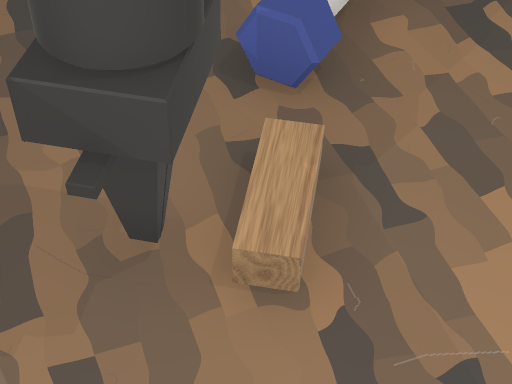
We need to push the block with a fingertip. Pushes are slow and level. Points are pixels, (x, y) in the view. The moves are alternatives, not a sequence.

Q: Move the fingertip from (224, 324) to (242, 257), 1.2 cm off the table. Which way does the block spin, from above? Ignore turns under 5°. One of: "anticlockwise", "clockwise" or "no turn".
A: no turn

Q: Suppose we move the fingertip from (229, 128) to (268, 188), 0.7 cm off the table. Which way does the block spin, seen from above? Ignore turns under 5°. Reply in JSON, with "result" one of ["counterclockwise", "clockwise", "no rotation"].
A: {"result": "clockwise"}

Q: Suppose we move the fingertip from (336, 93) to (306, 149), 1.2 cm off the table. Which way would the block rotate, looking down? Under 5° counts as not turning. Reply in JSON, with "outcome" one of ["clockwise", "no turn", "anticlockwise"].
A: {"outcome": "no turn"}

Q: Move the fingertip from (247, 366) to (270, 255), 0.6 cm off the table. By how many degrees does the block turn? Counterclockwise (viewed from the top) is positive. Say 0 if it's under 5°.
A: 0

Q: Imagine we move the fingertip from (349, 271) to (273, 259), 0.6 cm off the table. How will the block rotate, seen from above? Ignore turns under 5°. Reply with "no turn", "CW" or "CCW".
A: CW

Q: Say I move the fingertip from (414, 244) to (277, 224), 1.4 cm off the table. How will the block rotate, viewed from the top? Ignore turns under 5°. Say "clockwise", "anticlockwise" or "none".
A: clockwise

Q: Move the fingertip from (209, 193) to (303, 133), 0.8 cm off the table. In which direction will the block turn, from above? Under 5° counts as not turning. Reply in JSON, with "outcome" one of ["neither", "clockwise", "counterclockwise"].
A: {"outcome": "clockwise"}

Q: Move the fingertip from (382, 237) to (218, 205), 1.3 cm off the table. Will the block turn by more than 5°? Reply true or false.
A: true
